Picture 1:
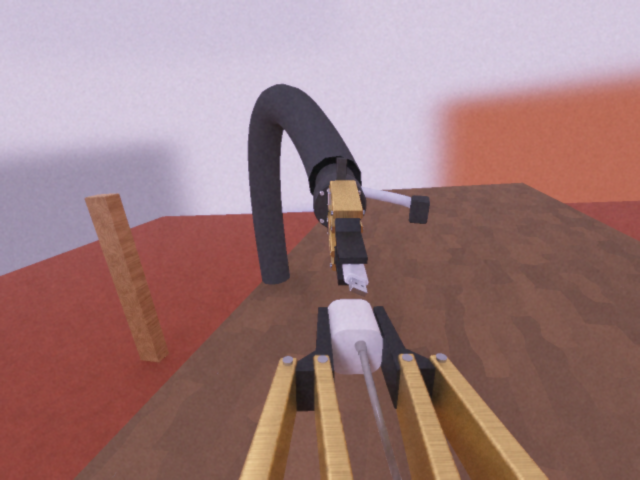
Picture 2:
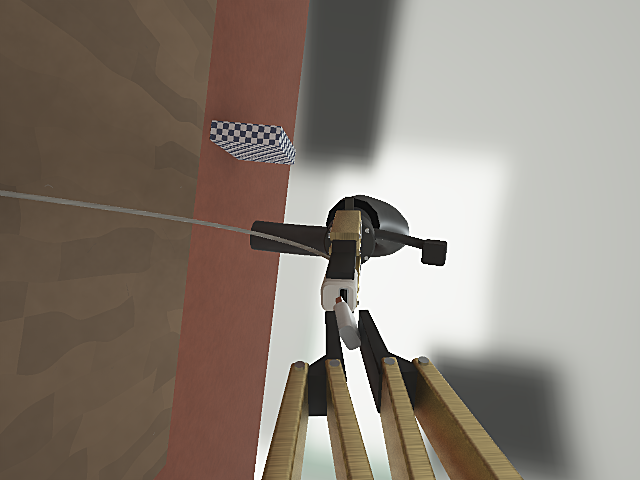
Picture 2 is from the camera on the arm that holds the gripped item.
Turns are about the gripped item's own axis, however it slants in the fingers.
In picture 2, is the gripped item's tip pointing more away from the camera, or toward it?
Away
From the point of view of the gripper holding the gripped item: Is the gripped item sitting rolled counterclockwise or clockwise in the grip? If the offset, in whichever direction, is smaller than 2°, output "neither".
Counterclockwise
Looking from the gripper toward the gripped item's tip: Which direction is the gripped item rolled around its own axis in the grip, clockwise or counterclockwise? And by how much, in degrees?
28° counterclockwise
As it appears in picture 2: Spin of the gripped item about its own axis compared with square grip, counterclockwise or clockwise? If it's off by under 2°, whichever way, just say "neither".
Counterclockwise
